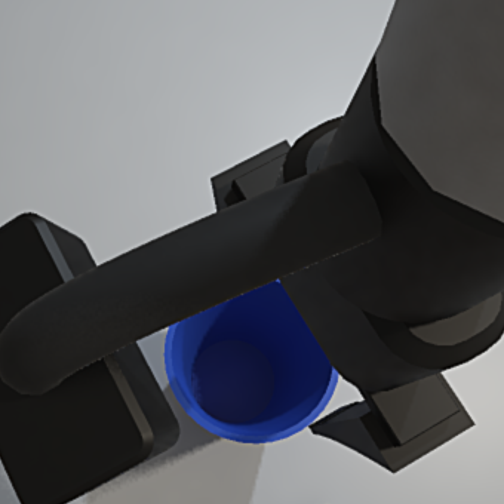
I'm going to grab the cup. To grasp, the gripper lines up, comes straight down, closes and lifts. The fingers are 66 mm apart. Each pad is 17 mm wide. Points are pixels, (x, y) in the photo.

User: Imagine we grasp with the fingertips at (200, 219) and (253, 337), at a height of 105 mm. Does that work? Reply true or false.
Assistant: false
